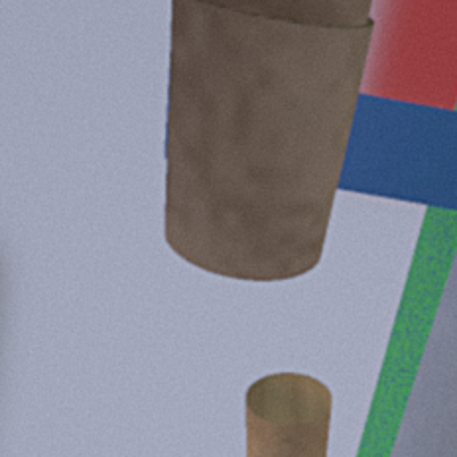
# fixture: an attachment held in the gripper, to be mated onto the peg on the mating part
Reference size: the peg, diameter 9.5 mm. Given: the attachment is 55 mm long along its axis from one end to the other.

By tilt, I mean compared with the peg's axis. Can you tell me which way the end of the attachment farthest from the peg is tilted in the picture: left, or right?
Right
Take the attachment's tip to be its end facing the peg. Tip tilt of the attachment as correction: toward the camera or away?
As correction, the tip should be tilted 2° toward the camera.
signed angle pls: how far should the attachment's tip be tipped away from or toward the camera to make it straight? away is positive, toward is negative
-2°
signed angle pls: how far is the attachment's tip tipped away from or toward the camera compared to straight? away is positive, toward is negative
+2°
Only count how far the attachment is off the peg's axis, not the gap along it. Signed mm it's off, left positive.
4.6 mm
